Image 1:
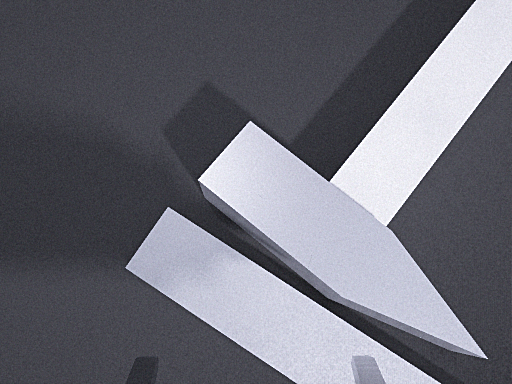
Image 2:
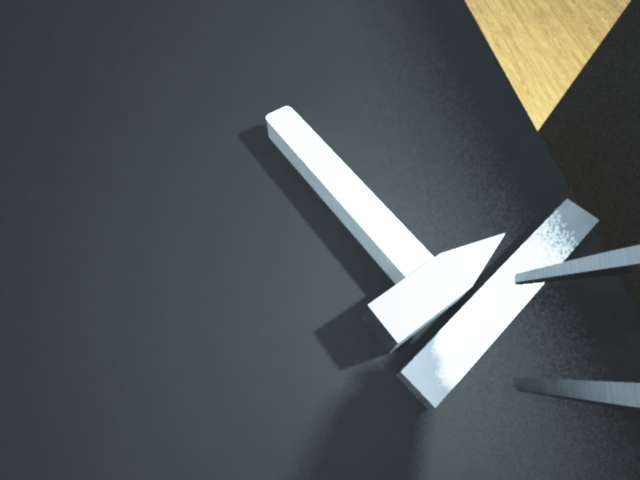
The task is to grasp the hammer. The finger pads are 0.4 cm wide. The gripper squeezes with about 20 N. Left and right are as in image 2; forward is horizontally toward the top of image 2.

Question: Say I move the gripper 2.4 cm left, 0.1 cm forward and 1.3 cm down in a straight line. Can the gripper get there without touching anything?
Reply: Yes
